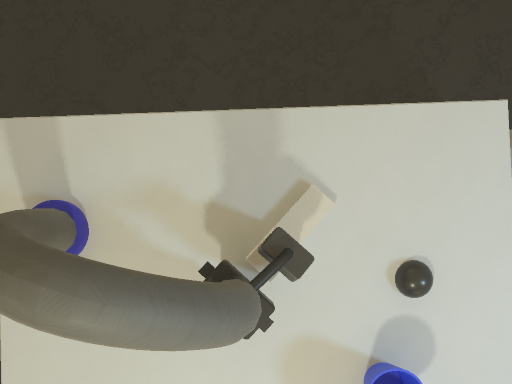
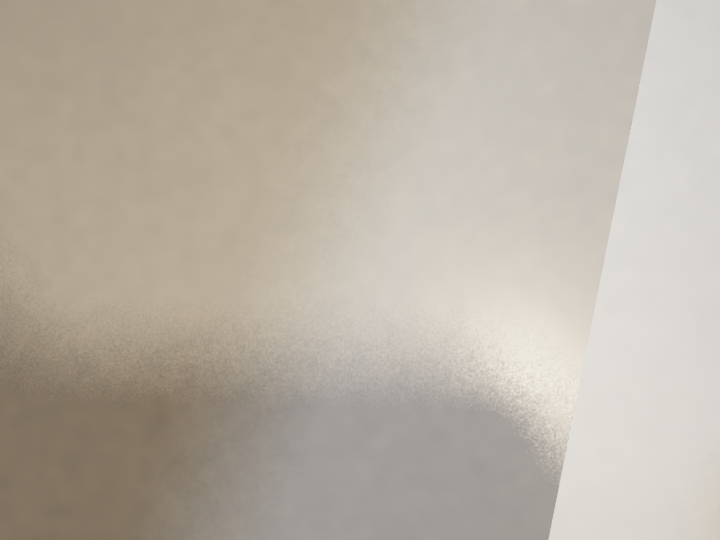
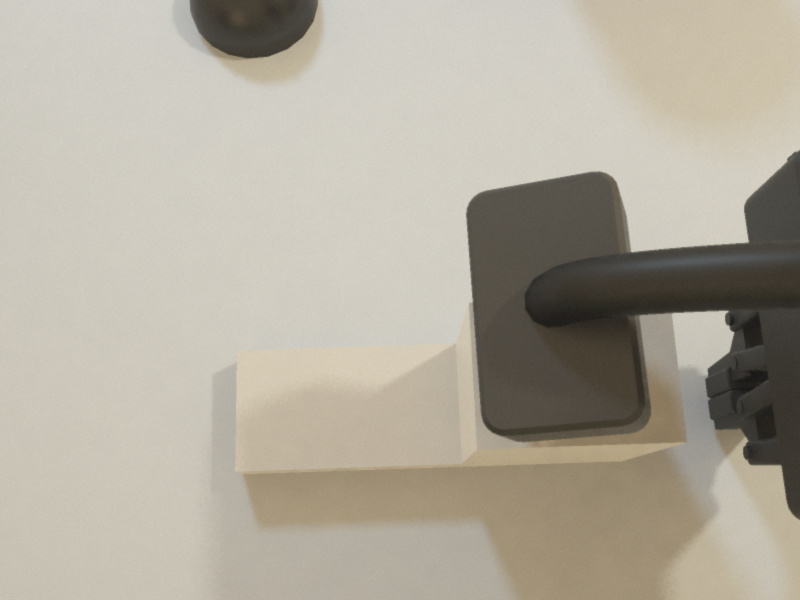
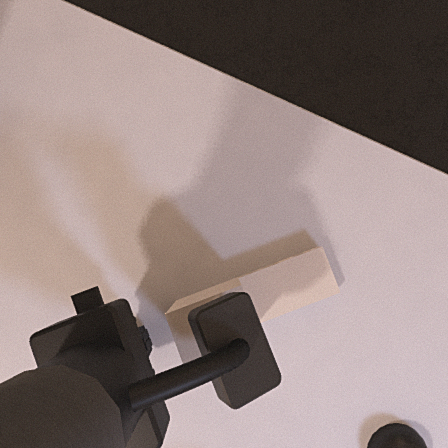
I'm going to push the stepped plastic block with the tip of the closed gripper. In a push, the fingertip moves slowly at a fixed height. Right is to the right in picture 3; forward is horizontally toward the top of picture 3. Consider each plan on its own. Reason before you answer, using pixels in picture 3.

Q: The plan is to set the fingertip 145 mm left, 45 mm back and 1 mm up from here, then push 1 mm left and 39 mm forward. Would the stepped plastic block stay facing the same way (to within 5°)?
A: Center of mass: (506, 394)
Path: (339, 524) to (337, 415)
Looking along the push, its line passes 59 mm left of the center of mass.
Pushing on the left turns it clockwise.
Answer: No.

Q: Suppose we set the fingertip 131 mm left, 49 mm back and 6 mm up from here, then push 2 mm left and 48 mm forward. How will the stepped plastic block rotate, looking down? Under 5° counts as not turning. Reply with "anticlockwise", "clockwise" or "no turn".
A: Center of mass: (506, 394)
Path: (379, 535) to (375, 399)
Looking along the push, its line passes 45 mm left of the center of mass.
Pushing on the left turns it clockwise.
Answer: clockwise

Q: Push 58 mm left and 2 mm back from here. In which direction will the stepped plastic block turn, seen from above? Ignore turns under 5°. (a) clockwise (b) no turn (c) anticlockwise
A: Center of mass: (506, 394)
Path: (732, 398) to (577, 403)
The line of the push goes through the center of mass.
That leaves almost no lever to turn it.
Answer: b

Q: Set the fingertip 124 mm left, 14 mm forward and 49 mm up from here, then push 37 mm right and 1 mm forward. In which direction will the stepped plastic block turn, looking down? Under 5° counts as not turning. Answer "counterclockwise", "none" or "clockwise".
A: Center of mass: (506, 394)
Path: (397, 331) to (515, 327)
Looking along the push, its line passes 18 mm left of the center of mass.
Pushing on the left turns it clockwise.
Answer: clockwise
